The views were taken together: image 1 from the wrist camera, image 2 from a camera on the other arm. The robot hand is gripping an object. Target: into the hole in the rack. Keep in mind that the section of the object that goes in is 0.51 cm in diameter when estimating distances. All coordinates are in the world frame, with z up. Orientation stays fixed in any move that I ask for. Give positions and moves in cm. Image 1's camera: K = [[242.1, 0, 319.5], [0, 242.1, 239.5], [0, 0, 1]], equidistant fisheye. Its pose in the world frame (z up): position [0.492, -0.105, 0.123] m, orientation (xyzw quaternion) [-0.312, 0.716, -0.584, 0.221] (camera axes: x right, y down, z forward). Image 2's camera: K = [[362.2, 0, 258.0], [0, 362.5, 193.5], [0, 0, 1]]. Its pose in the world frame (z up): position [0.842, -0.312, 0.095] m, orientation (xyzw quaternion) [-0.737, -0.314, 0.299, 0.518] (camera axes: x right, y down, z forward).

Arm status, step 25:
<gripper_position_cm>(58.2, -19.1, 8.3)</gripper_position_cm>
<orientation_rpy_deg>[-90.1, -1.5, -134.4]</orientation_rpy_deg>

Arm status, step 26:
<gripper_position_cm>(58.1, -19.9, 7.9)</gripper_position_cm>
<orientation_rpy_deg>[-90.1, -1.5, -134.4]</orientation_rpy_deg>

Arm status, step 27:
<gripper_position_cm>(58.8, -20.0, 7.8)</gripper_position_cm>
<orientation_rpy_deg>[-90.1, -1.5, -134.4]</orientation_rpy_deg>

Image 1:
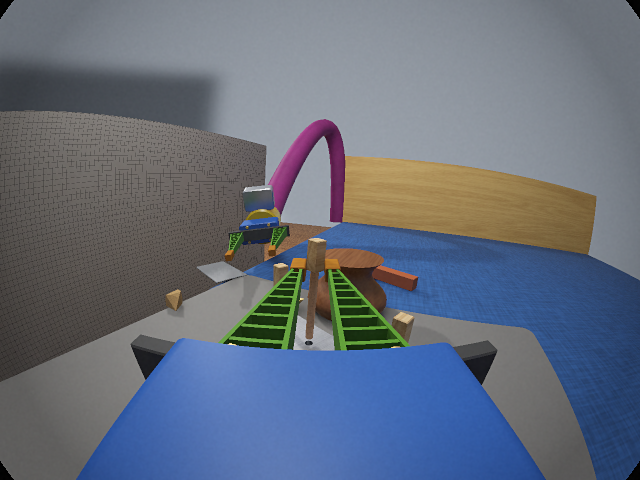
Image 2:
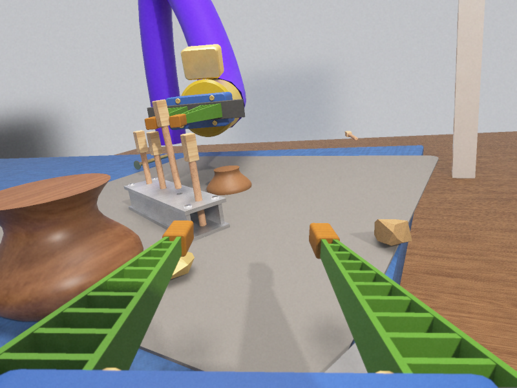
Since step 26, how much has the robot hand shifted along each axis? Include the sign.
(0.7, -0.1, -0.1)
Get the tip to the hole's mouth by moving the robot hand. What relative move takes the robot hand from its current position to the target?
(0.0, 0.0, -0.4)
